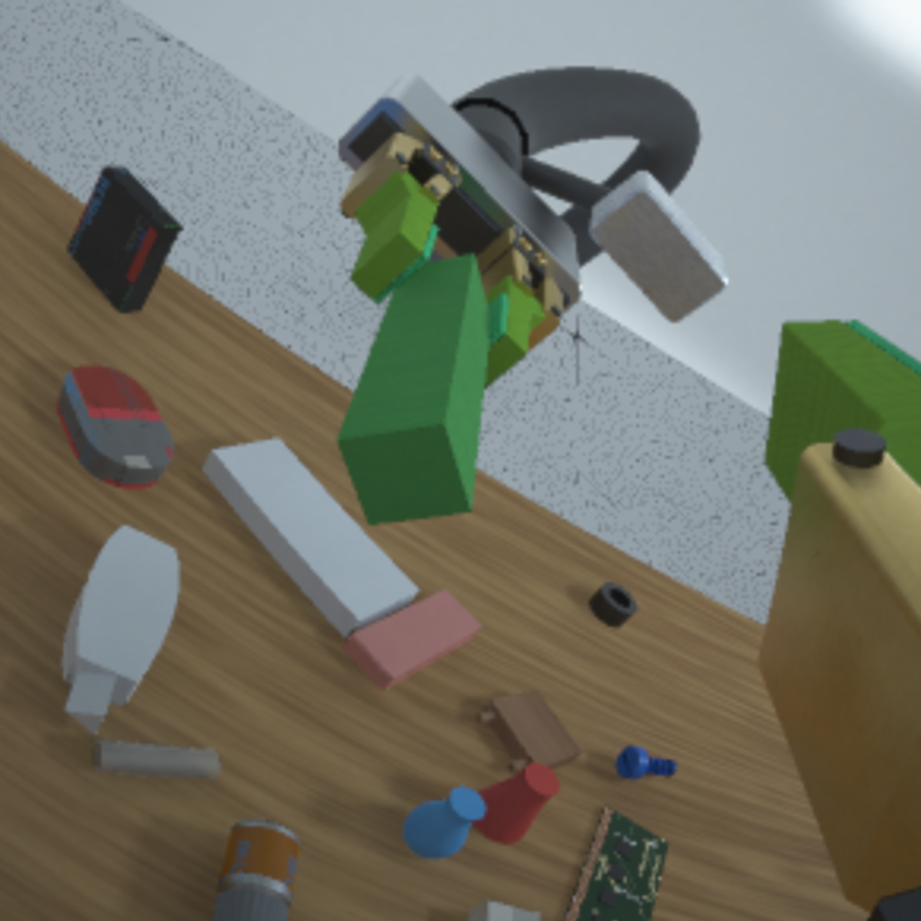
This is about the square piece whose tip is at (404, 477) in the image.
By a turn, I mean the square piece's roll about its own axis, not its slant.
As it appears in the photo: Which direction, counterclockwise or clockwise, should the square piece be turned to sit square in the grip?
Counterclockwise
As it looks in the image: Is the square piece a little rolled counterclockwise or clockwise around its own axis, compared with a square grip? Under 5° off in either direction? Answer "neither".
Clockwise
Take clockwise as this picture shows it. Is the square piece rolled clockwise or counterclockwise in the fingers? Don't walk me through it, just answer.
Clockwise
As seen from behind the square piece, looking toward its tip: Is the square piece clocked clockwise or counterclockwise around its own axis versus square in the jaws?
Counterclockwise
